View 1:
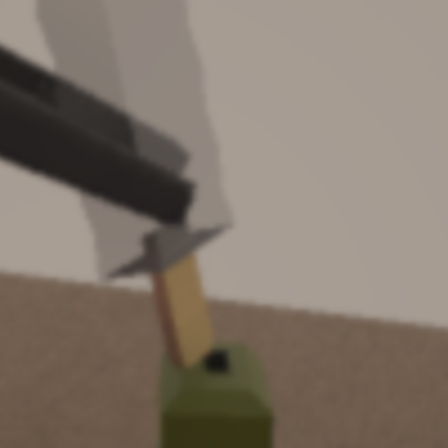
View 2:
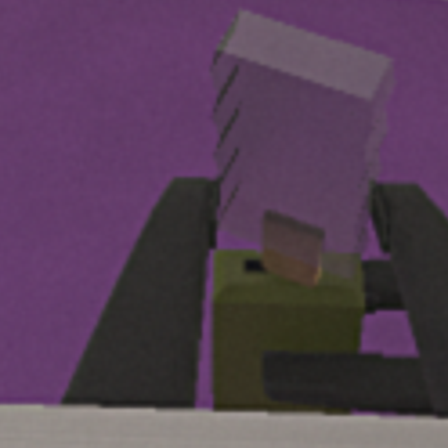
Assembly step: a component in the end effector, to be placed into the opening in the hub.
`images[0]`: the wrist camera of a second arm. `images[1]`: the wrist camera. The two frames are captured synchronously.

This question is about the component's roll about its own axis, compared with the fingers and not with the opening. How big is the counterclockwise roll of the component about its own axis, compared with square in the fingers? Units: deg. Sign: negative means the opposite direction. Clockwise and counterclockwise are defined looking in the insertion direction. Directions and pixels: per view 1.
-23
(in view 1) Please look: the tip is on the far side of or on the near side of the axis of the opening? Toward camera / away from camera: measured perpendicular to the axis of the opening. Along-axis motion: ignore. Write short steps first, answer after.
View 1: tip at [193, 359], opening at [216, 360]
View 2: tip at [290, 275], opening at [276, 266]
Let g be the gap along the axis, d the offset away from view 1's camera, and s the offset to the right in view 1
s ≈ -2.6 mm
In view 1 it looks 0.0 mm out along the axis: 0.97 g + 0.26 d = 0.0
In view 2 it looks 2.3 mm across the axis (right is positive): -1.0 d = 2.3
Solving: g = 0.6 mm, d = -2.3 mm
Answer: near side
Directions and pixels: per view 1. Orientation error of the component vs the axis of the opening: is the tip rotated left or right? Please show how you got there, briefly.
Tip at [193, 359]
30 mm back along its center line: [138, 108]
If it were straight, that would be at [204, 102]
The difference has a component of 65.9 px left
At about 8.87 px/mm, that's 65.9 / 8.87 = 7.4 mm
Its back end leans asin(7.4 / 30) = 14° that way, so its tip points right
Answer: right
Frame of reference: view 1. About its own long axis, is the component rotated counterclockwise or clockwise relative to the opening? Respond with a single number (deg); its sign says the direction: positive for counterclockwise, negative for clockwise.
-23
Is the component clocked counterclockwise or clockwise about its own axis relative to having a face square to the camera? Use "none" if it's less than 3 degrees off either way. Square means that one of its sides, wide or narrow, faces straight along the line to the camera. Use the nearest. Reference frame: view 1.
clockwise
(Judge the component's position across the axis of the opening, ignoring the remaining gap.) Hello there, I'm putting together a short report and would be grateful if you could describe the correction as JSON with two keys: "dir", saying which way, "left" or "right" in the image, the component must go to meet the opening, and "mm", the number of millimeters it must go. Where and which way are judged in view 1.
{"dir": "right", "mm": 2.6}
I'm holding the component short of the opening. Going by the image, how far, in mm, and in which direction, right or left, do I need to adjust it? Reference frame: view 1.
2.6 mm, right
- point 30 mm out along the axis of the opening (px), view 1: [227, 107]
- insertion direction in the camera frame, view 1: [-0.02, 0.96, 0.26]
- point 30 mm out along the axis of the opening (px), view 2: [282, 127]
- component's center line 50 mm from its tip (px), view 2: [301, 86]
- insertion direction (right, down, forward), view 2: [0.01, 0.77, 0.64]
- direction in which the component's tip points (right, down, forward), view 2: [0.04, 0.59, 0.81]
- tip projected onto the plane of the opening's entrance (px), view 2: [290, 278]
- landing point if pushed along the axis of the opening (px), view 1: [193, 364]
